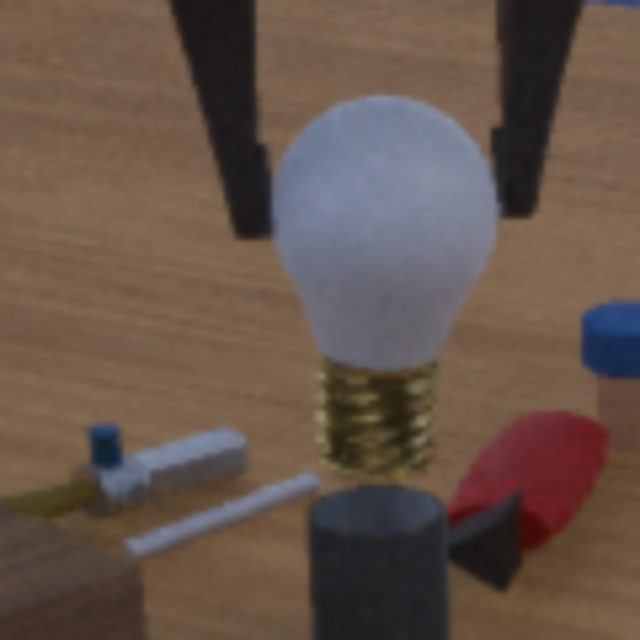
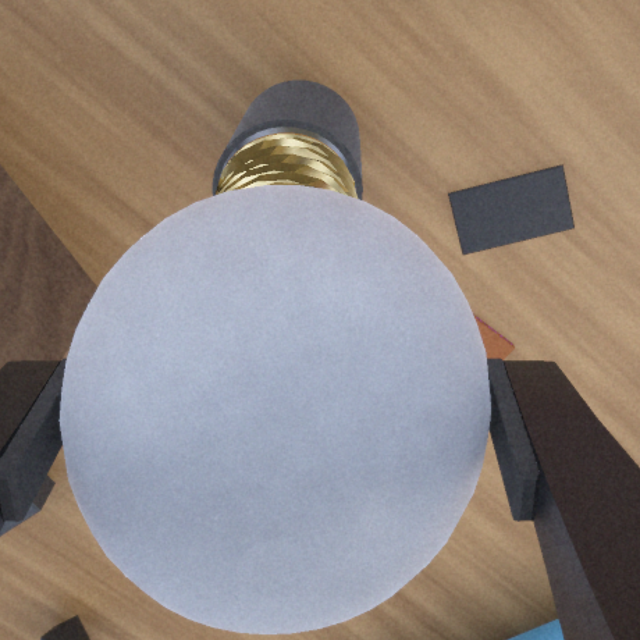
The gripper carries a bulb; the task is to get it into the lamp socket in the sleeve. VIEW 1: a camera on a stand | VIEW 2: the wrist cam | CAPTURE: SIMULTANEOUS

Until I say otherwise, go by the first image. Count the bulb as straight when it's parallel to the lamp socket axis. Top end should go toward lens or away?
away
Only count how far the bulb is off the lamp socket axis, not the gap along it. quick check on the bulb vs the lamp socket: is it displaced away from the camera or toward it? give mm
away from the camera, 3.3 mm
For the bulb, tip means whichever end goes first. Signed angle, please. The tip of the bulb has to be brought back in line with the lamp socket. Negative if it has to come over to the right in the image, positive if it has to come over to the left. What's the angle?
-4°
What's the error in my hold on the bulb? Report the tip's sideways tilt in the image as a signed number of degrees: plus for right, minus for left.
-4°
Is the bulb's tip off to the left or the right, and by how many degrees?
The left, 4°
